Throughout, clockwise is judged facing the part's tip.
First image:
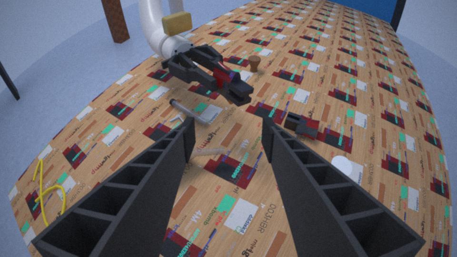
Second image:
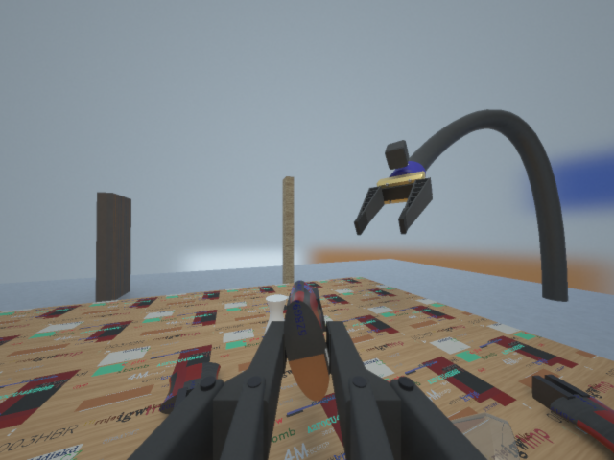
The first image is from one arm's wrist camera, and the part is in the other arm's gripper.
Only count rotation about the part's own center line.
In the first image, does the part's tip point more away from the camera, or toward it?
Toward
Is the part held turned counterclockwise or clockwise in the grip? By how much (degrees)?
Clockwise, 13°
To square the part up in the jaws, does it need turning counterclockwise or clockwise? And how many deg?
Counterclockwise, 13°
